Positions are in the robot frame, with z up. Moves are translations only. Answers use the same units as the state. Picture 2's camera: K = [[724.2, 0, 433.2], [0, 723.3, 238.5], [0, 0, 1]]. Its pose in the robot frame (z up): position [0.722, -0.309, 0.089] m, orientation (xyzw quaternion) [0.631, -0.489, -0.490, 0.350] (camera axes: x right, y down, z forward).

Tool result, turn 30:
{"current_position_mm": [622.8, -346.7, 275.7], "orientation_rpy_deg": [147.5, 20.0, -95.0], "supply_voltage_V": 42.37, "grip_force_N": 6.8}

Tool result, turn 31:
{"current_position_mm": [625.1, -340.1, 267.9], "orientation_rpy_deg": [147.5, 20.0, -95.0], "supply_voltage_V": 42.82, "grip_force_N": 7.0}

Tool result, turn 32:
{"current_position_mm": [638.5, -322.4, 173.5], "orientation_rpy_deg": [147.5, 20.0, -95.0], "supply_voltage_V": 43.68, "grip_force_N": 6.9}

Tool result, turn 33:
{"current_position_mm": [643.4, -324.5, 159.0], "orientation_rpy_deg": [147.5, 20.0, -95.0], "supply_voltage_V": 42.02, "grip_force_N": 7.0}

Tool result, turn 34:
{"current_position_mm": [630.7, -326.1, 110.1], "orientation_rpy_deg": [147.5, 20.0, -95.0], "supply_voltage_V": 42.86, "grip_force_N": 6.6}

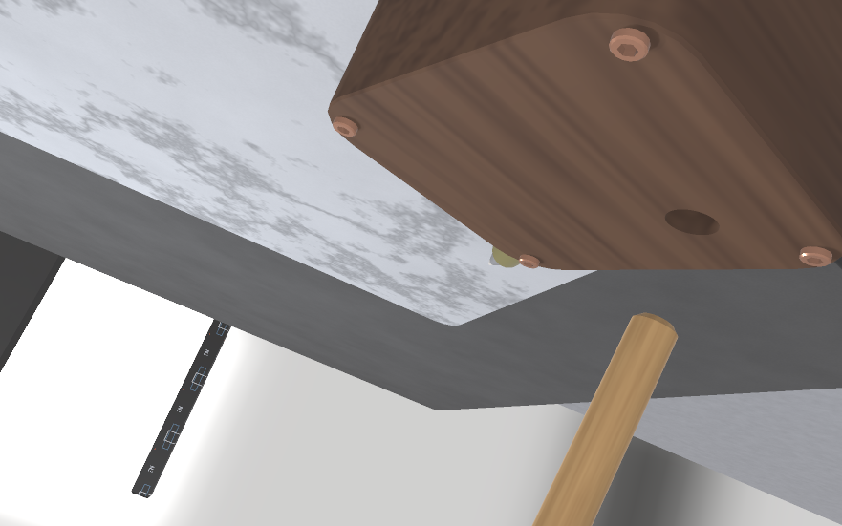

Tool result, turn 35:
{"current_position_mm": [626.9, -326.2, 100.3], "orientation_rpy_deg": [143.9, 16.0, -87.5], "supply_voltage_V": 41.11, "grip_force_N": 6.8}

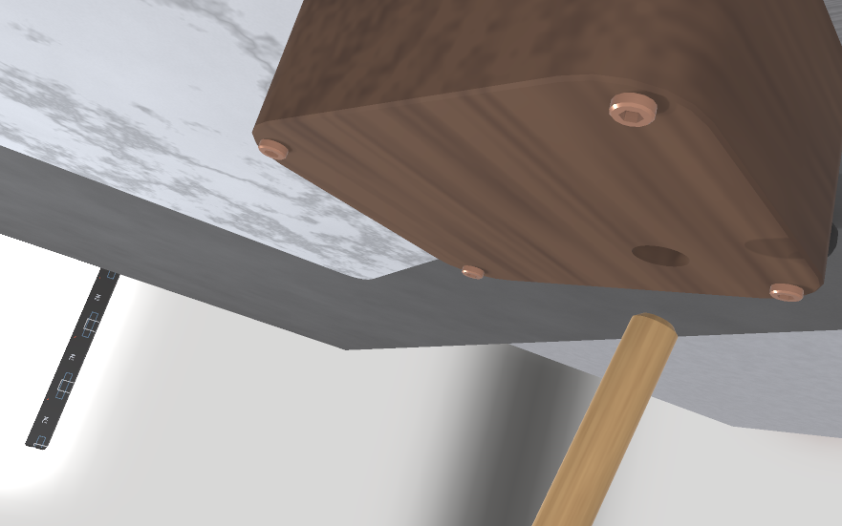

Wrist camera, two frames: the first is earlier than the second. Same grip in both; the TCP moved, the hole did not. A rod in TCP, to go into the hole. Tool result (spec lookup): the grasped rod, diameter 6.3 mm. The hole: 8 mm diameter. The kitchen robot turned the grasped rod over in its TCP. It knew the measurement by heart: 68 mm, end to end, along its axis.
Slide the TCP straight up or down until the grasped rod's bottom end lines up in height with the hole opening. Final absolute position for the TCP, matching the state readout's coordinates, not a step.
[626.9, -326.2, 89.8]

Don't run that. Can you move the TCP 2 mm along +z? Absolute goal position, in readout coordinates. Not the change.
[626.9, -326.2, 102.3]
